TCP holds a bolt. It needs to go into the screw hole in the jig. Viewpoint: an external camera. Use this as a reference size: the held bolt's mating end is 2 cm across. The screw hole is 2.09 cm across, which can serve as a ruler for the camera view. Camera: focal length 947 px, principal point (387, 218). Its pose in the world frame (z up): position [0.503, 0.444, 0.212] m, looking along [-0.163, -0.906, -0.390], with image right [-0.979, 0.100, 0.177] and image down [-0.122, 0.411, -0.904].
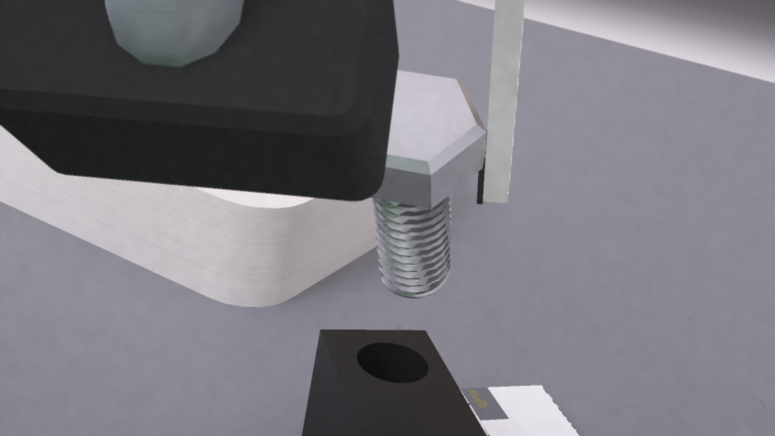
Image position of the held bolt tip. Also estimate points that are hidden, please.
(414, 270)
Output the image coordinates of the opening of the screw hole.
(392, 362)
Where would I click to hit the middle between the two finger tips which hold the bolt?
(411, 184)
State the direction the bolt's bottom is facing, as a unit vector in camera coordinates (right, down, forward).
[0.04, 0.64, 0.76]
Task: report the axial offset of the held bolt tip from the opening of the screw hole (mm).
29.3
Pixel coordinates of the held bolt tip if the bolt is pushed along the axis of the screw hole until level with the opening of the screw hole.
(395, 360)
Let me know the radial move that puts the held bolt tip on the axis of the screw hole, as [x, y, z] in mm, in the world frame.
[0.9, 0.9, 0.0]
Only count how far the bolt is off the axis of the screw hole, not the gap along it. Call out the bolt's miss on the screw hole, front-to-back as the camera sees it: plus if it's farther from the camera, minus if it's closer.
+1.1 mm
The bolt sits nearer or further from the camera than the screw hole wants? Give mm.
Further, 1.1 mm.
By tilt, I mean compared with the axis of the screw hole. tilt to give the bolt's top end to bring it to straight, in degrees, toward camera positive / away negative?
-28°
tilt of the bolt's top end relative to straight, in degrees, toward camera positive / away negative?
+28°
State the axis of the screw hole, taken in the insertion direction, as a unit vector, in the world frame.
[0.00, 0.00, -1.00]
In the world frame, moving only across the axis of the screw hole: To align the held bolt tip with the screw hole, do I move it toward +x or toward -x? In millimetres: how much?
0.9 mm +x
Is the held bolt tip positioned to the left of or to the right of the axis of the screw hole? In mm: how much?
0.6 mm right
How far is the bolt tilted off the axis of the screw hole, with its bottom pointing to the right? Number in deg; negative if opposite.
8
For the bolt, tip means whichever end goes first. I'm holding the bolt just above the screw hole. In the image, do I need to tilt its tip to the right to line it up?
No
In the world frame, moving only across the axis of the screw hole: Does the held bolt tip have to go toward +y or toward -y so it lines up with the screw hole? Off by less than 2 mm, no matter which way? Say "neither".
neither
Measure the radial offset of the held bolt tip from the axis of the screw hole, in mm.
1.3
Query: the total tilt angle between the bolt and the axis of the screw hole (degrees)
29
